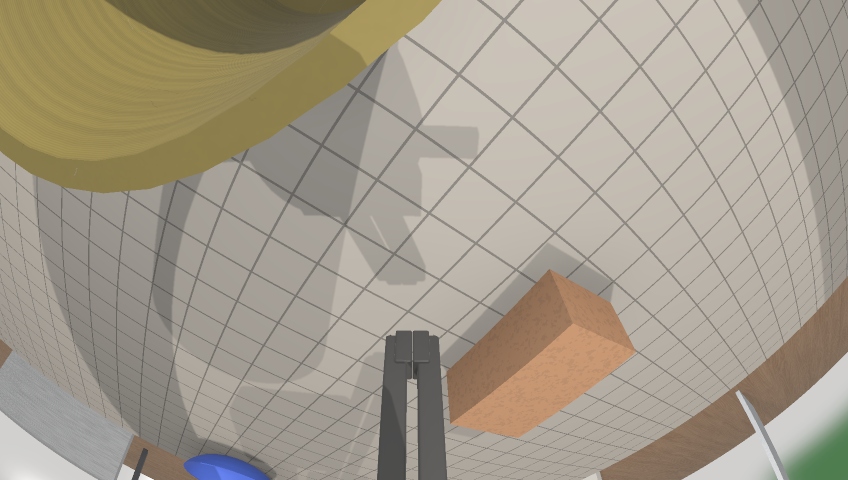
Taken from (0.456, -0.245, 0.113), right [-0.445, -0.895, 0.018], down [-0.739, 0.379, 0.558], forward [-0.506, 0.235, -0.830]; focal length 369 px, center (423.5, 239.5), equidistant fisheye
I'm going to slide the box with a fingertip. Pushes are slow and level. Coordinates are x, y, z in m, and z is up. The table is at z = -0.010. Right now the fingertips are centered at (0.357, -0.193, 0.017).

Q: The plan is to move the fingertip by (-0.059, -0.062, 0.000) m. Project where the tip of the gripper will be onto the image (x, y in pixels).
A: (586, 364)

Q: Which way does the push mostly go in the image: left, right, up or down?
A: right

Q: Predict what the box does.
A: It slides, and turns clockwise by about 45° (seen from above).

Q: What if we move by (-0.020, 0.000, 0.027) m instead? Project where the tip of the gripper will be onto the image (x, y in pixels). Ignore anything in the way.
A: (436, 421)

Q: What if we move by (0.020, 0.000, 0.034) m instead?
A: (380, 386)

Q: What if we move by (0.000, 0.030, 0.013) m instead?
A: (345, 384)

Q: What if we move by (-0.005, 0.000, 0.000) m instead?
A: (418, 347)

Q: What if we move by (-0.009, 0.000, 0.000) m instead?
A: (422, 352)
